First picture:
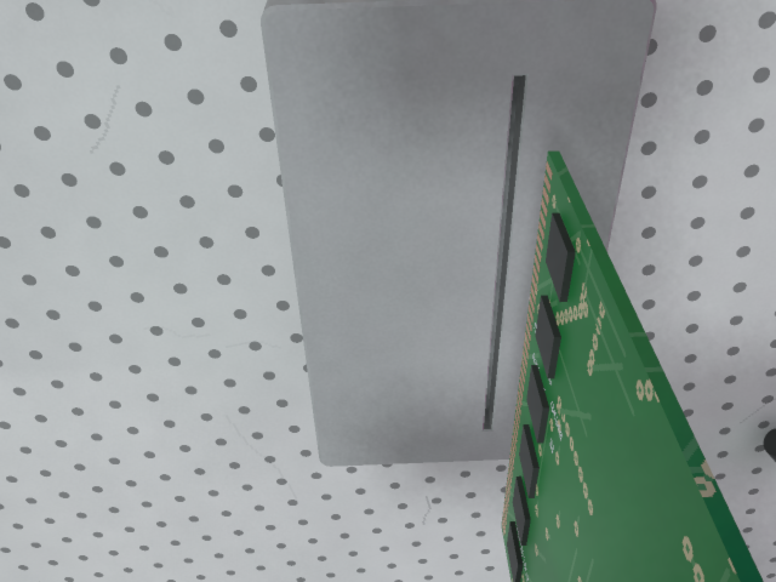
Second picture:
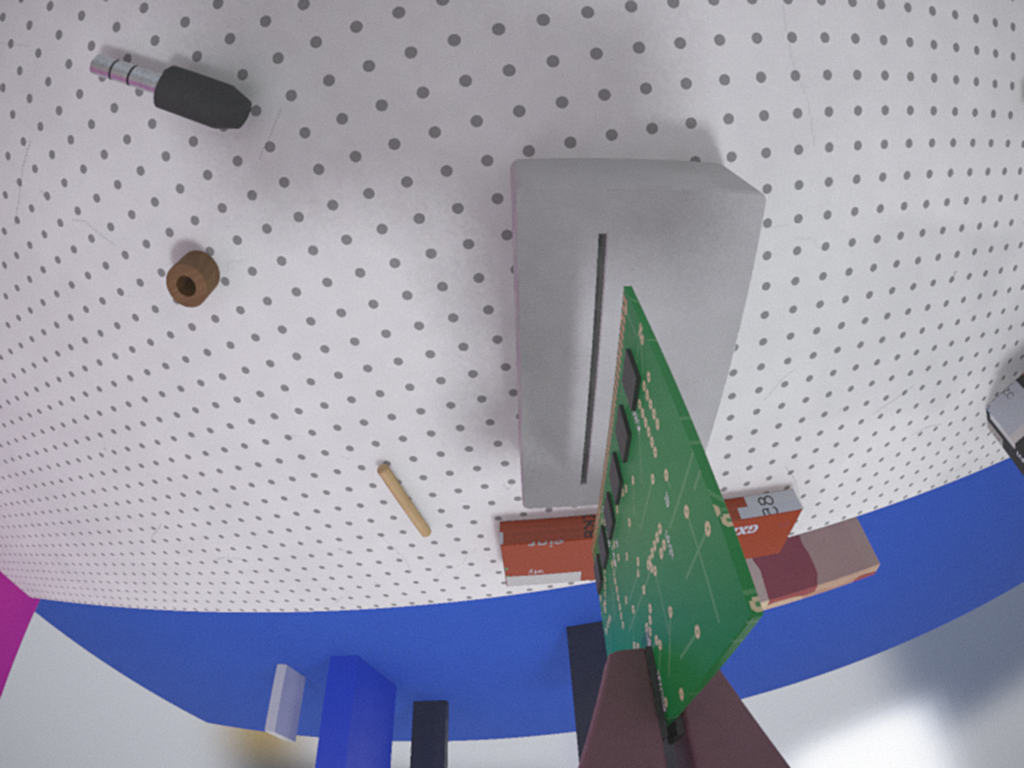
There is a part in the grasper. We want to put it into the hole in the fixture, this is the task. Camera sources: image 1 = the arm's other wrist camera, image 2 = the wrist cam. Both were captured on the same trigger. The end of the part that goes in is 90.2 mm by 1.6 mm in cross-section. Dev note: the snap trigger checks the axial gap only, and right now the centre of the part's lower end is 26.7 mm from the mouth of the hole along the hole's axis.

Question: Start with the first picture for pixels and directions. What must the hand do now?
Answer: It's lined up and straight, so push it straight in.

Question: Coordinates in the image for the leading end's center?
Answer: (523, 378)

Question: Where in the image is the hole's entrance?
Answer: (500, 286)

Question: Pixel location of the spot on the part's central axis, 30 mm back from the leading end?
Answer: (560, 524)

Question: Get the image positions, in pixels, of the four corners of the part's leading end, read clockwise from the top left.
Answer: (545, 164), (556, 164), (509, 518), (501, 518)

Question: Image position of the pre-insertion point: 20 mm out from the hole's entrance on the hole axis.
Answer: (517, 352)

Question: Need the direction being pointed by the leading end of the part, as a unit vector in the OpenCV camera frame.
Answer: [-0.03, -0.62, 0.79]

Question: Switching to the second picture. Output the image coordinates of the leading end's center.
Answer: (608, 447)

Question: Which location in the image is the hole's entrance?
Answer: (592, 381)

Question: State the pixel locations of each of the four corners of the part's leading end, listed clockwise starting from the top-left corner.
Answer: (622, 295), (630, 295), (597, 543), (591, 543)

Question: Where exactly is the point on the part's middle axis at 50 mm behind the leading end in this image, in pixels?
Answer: (648, 631)

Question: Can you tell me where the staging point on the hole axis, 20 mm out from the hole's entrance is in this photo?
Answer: (604, 429)

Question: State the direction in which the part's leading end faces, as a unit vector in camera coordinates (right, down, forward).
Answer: [-0.03, -0.62, 0.78]

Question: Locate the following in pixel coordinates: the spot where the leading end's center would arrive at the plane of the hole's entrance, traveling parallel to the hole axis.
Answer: (593, 381)

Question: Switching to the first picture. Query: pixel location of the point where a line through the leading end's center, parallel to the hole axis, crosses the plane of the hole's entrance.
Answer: (500, 287)
